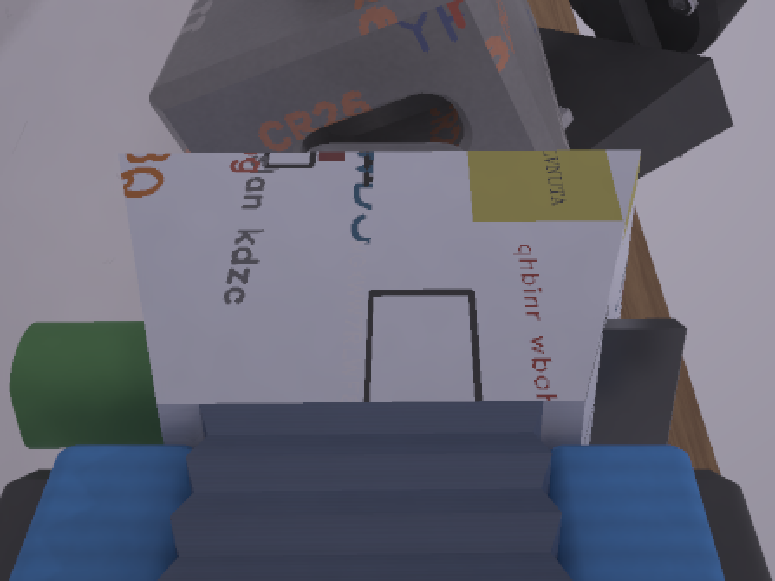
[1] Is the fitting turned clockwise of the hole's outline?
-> Yes.

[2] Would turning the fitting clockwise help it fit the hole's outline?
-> No.

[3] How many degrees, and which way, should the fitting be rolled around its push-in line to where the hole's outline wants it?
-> 23° counterclockwise.

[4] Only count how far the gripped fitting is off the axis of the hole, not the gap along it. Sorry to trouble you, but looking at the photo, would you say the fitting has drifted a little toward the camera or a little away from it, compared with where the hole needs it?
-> toward

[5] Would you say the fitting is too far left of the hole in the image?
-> No

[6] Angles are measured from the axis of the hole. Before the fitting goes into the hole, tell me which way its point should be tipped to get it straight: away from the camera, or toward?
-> Toward
